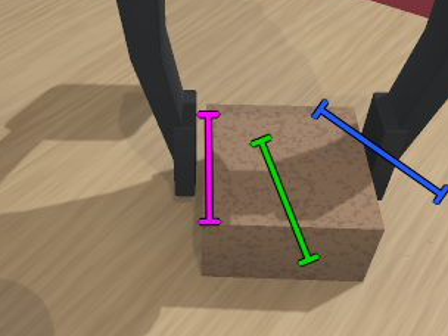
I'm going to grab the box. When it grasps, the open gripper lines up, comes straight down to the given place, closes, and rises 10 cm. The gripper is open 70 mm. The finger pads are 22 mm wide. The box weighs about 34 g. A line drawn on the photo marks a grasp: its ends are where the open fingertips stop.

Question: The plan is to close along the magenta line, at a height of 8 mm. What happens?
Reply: A finger hits the box on the way in.
